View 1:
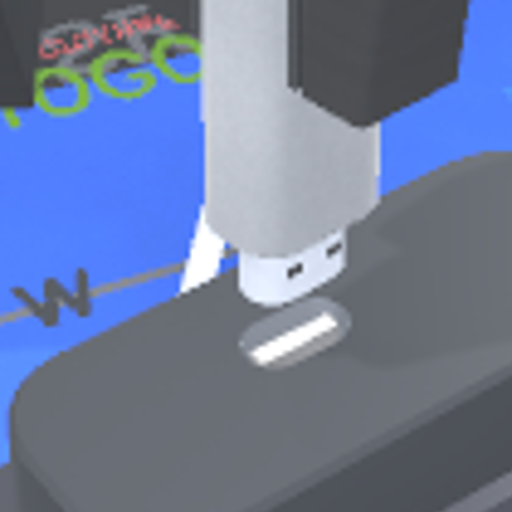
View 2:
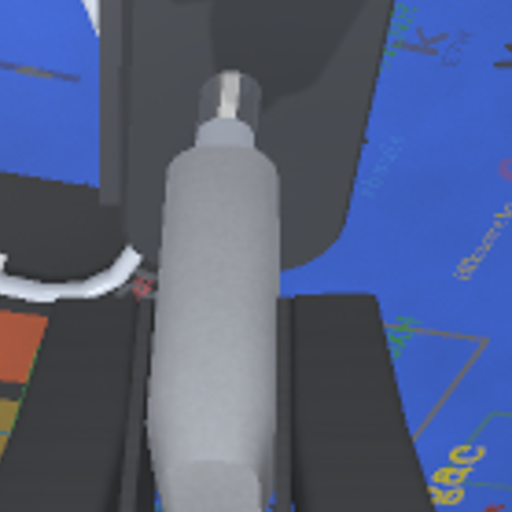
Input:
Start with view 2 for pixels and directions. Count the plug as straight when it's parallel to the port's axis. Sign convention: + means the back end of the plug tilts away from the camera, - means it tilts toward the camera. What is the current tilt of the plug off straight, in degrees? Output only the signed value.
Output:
-5

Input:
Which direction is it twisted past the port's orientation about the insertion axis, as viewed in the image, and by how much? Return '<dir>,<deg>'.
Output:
counterclockwise,7

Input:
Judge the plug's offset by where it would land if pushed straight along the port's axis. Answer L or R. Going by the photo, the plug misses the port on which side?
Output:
L

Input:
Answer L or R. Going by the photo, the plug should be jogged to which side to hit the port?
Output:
R

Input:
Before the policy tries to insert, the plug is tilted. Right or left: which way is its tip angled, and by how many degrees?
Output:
Right, 5 degrees

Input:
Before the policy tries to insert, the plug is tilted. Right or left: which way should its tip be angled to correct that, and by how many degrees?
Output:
Left, 5 degrees
